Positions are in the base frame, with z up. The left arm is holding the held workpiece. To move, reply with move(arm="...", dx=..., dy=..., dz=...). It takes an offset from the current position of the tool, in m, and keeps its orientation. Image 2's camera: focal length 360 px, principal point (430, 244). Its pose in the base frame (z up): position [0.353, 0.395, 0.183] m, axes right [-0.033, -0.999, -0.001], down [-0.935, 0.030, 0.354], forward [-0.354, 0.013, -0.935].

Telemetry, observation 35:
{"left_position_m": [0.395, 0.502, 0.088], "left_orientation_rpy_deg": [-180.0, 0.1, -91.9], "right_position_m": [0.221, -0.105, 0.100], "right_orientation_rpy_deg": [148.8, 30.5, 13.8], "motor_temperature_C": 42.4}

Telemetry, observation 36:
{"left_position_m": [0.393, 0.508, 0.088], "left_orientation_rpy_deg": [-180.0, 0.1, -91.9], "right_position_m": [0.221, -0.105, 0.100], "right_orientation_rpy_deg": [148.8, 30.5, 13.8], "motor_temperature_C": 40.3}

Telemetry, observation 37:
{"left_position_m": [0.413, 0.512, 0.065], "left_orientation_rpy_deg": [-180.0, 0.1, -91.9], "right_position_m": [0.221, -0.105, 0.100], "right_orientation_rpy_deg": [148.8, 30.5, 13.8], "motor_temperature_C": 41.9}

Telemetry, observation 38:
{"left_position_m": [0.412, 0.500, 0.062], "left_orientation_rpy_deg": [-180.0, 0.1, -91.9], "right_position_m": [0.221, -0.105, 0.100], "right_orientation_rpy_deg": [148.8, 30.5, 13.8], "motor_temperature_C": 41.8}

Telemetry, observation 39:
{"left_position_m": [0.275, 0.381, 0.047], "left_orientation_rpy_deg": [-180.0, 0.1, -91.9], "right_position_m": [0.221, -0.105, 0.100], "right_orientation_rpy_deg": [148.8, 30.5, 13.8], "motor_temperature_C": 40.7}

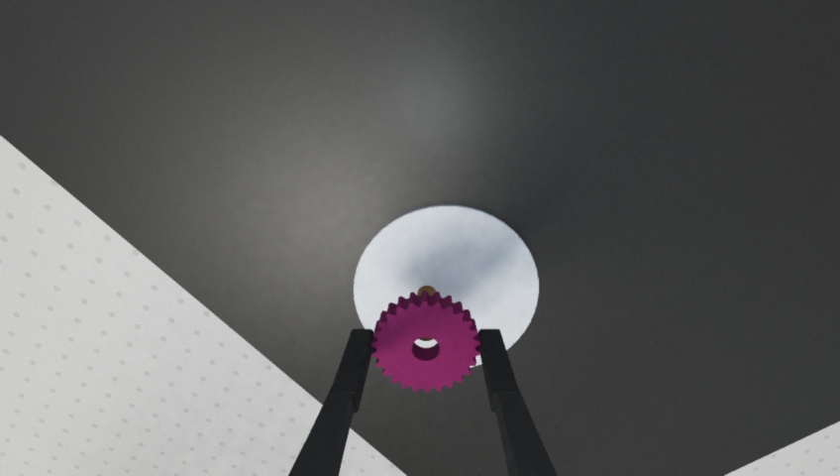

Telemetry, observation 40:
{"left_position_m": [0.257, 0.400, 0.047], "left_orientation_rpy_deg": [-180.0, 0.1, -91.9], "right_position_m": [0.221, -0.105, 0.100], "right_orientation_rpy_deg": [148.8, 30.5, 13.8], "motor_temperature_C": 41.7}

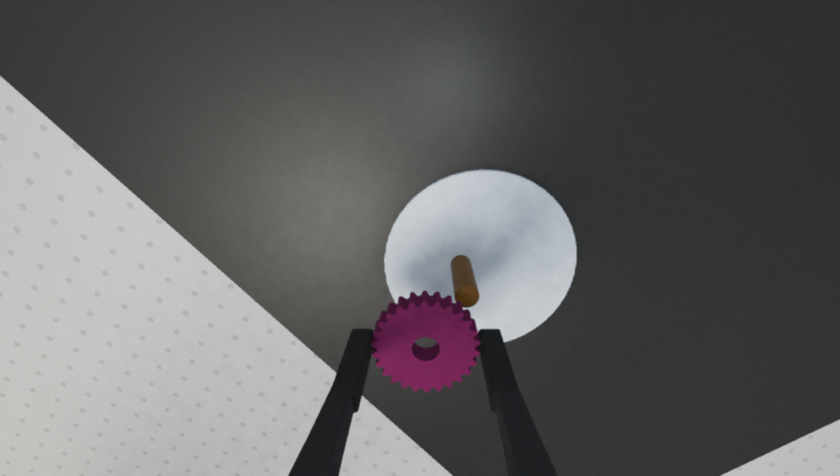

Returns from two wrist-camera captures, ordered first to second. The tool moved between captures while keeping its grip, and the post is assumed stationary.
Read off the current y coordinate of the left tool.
0.400 m
